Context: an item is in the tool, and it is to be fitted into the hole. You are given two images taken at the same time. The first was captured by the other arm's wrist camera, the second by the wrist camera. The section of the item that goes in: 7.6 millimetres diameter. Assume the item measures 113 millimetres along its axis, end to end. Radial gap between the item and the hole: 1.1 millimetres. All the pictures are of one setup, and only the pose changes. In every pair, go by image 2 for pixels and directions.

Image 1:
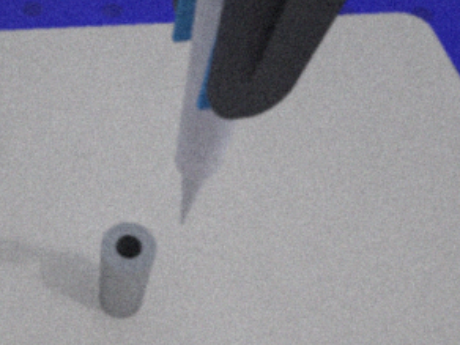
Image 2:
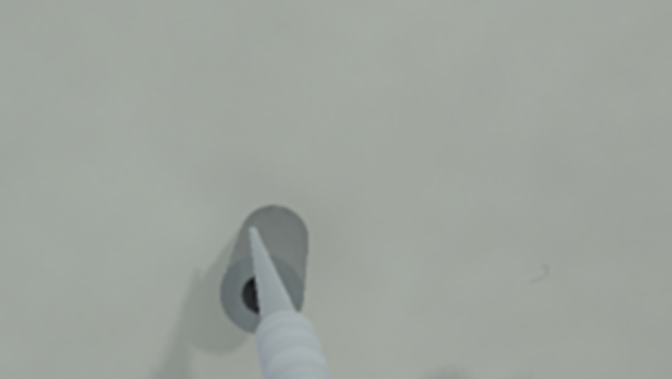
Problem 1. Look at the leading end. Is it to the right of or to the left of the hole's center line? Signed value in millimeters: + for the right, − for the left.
-5.9
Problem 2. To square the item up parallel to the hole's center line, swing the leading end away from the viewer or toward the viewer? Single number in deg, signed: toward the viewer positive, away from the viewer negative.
-5
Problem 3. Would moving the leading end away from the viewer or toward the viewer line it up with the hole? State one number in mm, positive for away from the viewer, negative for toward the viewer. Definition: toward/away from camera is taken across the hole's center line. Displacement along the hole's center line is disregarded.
17.5
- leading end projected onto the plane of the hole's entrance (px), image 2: (255, 219)
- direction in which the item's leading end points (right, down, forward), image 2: [-0.18, -0.51, 0.84]

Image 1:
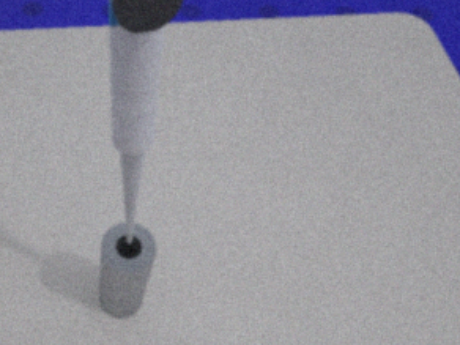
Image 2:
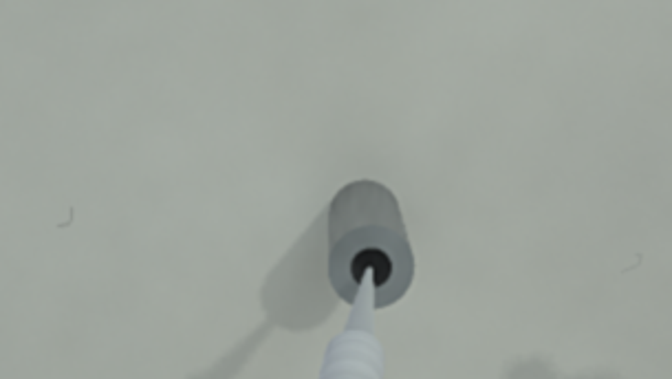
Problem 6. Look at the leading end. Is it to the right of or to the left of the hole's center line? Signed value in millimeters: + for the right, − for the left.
-0.5
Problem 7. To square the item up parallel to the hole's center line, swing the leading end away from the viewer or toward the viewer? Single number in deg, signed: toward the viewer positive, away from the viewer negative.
-1
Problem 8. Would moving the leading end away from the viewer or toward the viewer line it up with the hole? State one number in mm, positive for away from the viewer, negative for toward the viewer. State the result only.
0.2
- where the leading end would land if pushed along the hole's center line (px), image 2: (368, 267)
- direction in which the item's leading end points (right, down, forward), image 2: [0.08, -0.42, 0.91]

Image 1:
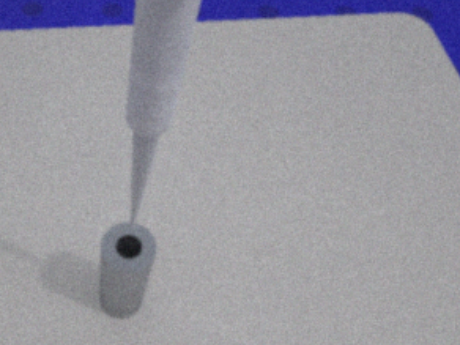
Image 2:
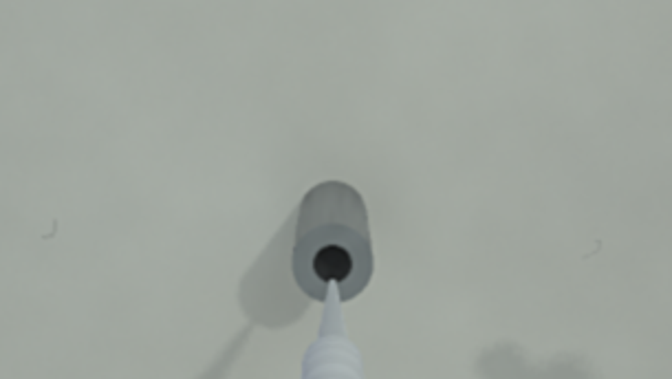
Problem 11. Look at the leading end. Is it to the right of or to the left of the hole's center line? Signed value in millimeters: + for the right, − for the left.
0.0
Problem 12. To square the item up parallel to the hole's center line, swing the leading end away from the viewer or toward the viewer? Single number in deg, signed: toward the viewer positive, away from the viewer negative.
0
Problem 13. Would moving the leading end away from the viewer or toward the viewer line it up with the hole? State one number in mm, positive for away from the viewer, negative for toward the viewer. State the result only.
0.0
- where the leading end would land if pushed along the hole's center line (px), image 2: (332, 264)
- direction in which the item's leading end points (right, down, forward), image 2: [0.00, -0.39, 0.92]
